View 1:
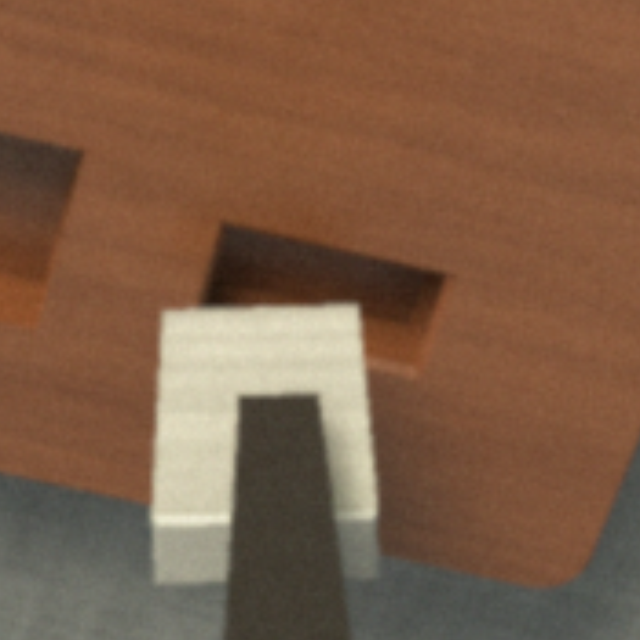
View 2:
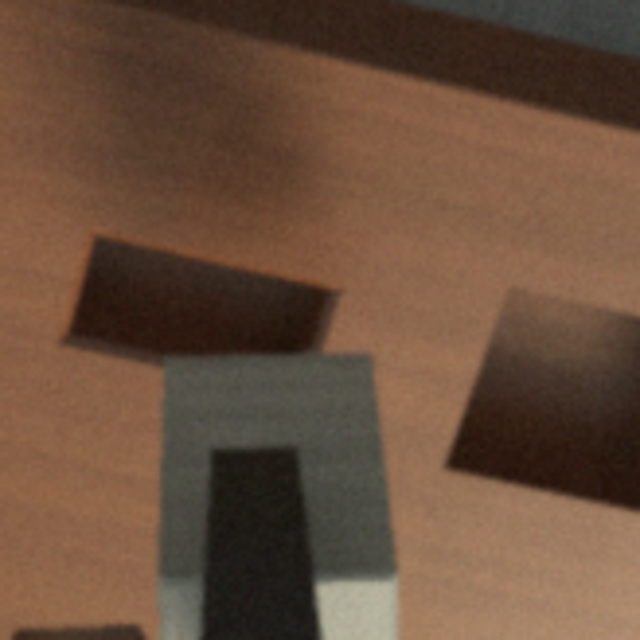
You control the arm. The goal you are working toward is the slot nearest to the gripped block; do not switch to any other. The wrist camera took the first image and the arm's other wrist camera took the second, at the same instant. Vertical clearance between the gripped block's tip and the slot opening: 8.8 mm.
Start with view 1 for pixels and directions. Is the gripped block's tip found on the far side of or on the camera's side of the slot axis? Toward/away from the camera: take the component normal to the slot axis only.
Camera's side

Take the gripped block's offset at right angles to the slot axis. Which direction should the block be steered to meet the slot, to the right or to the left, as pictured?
It should be steered to the right.

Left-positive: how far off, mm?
6 mm

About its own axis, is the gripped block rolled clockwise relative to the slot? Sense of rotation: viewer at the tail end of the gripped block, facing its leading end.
No

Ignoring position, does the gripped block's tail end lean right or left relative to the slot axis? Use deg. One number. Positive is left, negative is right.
0

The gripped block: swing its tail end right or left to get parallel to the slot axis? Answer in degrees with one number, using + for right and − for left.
0
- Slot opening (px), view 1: (323, 301)
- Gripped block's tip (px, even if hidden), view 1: (261, 336)
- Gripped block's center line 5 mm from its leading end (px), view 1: (261, 366)
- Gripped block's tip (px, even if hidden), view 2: (268, 385)
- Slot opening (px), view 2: (198, 316)
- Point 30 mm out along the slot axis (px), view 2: (197, 514)
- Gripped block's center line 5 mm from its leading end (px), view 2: (270, 417)
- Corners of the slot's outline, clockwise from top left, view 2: (95, 238), (332, 293), (299, 391), (67, 338)
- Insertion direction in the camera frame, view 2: [0.00, -0.42, 0.91]
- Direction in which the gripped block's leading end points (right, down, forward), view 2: [0.00, -0.42, 0.91]
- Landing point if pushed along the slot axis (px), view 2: (266, 332)
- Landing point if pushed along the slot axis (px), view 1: (260, 286)
